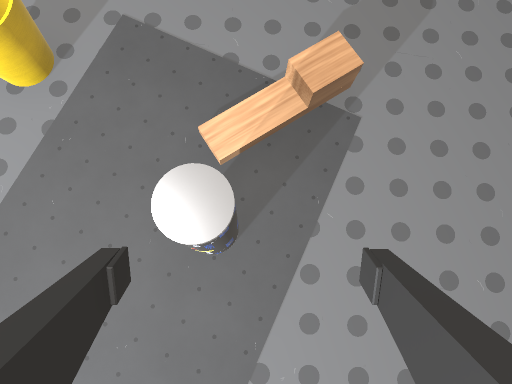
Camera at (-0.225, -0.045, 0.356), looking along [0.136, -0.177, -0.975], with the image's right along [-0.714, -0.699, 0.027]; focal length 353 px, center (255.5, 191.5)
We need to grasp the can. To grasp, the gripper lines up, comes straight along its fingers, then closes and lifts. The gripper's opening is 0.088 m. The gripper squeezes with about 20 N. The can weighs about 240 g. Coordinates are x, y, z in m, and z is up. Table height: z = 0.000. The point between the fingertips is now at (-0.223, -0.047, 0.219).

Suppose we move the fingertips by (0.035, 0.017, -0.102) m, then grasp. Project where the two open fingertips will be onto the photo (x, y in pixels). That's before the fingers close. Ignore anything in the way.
(123, 248) and (256, 248)

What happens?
It slips out as the fingers close.

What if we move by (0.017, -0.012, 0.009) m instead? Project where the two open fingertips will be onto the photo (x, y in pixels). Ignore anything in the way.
(116, 205) and (354, 206)

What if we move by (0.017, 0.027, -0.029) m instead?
(80, 281) and (275, 281)

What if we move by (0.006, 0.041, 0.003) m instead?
(26, 336) and (276, 335)

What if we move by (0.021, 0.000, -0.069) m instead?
(144, 241) and (296, 241)
